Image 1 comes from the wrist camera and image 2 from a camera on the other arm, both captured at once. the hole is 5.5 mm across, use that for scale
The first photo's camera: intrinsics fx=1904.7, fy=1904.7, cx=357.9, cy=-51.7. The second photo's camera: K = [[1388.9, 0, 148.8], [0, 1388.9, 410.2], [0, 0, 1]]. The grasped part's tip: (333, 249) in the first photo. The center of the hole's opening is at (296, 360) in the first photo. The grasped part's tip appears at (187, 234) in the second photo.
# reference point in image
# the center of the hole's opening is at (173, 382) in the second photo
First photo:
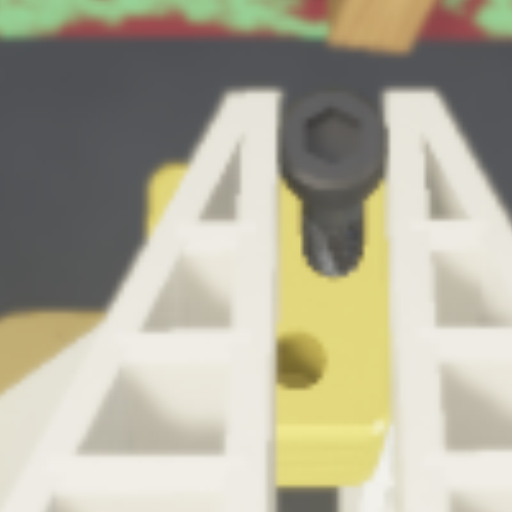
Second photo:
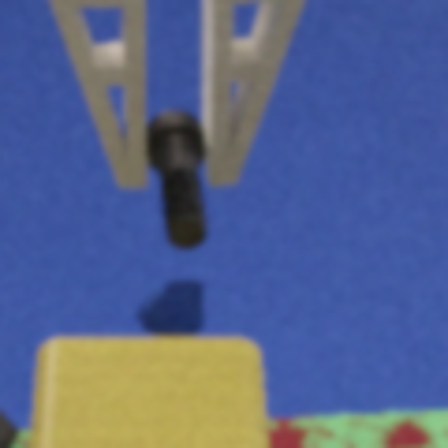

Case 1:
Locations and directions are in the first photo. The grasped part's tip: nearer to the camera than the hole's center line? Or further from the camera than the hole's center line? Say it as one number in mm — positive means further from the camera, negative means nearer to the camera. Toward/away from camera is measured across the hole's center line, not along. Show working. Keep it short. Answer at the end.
The first photo: tip at (333, 249), hole at (296, 360)
The second photo: tip at (187, 234), hole at (173, 382)
Let g be the gap along the axis, d the offset away from the first photo's camera, and s the offset to the right in the first photo
s ≈ 1.8 mm
In the first photo it looks 8.6 mm out along the axis: 0.32 g + 0.95 d - 0.02 s = 8.6
In the second photo it looks 16.8 mm out along the axis: 0.69 g - 0.72 d + 0.08 s = 16.8
Solving: g = 24.9 mm, d = 0.7 mm
Final answer: 0.7
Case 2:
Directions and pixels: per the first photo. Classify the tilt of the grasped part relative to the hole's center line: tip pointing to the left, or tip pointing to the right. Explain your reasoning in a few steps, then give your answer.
Tip at (333, 249)
20 mm back along its center line: (332, 138)
If it were straight, that would be at (350, 139)
The difference has a component of 17.7 px to the left
At about 14.59 px/mm, that's 17.7 / 14.59 = 1.2 mm
Its tail end leans asin(1.2 / 20) = 3° that way, so its tip points to the right
Final answer: right
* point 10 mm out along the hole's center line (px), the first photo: (300, 320)
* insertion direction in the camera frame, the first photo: [-0.07, 0.51, 0.85]
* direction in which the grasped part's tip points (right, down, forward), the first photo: [-0.01, 0.52, 0.86]
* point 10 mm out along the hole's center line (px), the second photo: (172, 317)
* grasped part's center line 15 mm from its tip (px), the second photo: (177, 159)
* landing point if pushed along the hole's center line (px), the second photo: (191, 384)
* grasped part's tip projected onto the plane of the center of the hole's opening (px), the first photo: (317, 355)
